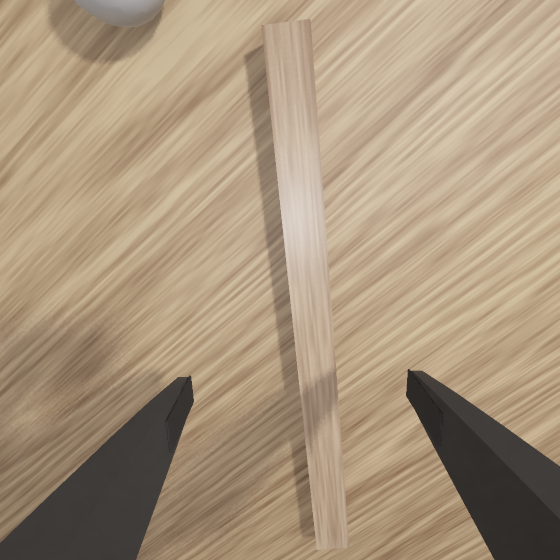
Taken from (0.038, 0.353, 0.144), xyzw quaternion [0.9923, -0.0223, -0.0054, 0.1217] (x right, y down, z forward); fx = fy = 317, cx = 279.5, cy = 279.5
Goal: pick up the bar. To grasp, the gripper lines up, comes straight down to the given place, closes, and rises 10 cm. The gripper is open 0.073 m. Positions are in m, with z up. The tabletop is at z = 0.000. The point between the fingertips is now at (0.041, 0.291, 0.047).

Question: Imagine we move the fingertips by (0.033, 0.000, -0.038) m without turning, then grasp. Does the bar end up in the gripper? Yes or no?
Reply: Yes

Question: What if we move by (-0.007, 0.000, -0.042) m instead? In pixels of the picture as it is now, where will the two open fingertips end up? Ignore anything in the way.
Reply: (201, 337) and (356, 333)

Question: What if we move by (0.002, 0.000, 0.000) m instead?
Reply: (197, 388) and (411, 382)

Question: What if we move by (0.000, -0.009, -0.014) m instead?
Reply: (205, 387) and (391, 382)
